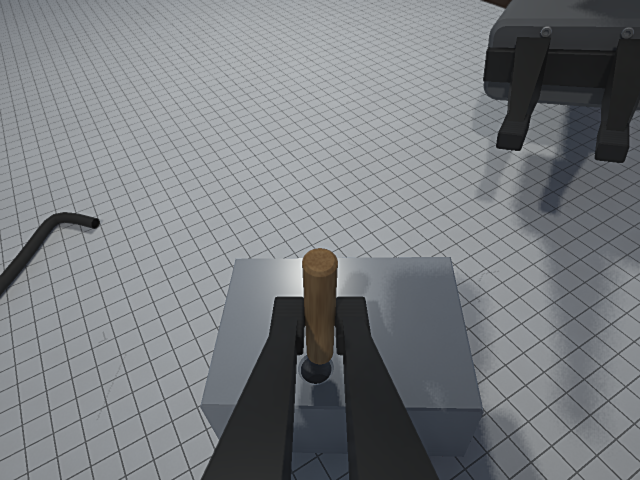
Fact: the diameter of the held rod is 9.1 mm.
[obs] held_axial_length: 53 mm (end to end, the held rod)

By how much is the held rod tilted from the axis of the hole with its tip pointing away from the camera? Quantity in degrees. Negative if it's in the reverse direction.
+6
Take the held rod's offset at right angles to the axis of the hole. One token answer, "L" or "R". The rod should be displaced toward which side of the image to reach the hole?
L
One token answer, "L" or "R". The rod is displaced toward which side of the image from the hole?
R
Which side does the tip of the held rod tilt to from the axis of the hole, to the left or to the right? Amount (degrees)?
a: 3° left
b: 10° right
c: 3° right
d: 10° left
a
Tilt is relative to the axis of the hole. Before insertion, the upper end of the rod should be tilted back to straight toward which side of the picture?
Left
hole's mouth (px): (315,368)
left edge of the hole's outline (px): (300,370)
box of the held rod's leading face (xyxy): [309, 343, 330, 362]
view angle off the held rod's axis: 25°
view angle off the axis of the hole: 29°
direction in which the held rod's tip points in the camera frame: [0.00, 0.64, 0.77]
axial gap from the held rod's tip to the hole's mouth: 9 mm
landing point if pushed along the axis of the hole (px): (321,365)
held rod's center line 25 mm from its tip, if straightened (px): (314,309)
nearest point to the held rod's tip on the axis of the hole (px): (314,355)
